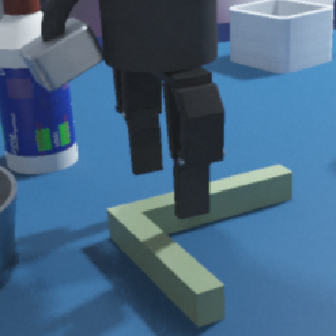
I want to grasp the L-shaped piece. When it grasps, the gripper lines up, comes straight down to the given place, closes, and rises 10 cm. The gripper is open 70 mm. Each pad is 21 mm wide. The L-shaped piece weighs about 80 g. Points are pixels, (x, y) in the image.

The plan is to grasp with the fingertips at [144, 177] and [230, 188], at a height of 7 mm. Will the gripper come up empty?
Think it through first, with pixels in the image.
Way in: a finger hits the L-shaped piece at [231, 177].
Answer: Yes.
